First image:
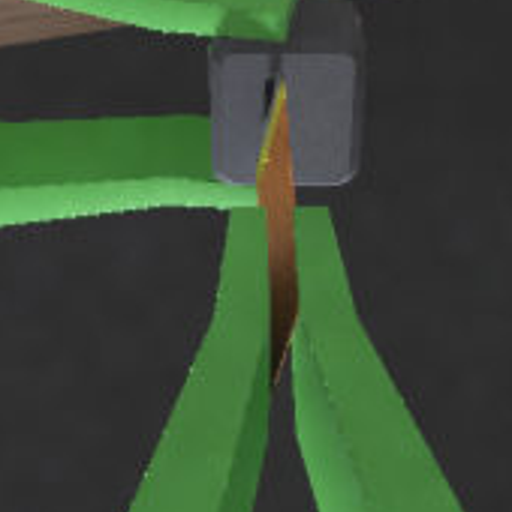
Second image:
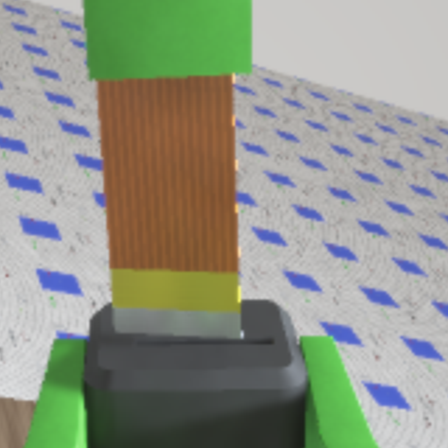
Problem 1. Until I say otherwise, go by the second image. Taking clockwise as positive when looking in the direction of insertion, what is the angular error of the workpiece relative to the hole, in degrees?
13°

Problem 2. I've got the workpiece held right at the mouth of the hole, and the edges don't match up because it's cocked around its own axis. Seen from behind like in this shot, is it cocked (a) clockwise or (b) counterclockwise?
a

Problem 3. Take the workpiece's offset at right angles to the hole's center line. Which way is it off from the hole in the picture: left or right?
Left

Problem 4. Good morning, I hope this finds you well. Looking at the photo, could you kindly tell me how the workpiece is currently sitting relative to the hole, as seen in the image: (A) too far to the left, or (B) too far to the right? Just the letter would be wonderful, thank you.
A

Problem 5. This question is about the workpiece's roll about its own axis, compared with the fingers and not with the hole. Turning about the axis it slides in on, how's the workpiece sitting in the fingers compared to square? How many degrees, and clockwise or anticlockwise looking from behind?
13 degrees clockwise

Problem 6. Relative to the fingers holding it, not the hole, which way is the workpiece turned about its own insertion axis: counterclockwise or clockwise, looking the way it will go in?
Clockwise

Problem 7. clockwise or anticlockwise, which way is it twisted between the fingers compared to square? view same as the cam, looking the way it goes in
clockwise

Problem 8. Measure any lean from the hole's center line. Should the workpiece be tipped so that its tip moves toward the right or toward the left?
Its tip should move toward the left.

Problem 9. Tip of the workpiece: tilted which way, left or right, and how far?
2° to the right

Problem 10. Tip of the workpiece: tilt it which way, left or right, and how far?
2° to the left
